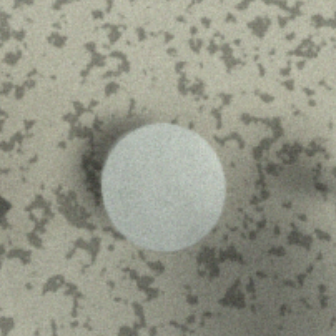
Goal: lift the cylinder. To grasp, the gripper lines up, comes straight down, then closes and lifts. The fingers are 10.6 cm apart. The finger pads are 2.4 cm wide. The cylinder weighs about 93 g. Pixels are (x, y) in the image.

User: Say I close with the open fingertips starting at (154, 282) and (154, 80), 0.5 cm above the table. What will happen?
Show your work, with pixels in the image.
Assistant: Way in: clear.
The fingers overlap it by 3.2 cm from their tips.
Width at the pads: 5.8 cm
Once gripped, the pads press on it head-on.
Weight: about 93 g
Center of mass: (159, 181), 0.1 cm horizontally from the middle of where it's gripped
The pads can hold that.
Answer: It's held firmly, and lifts cleanly.
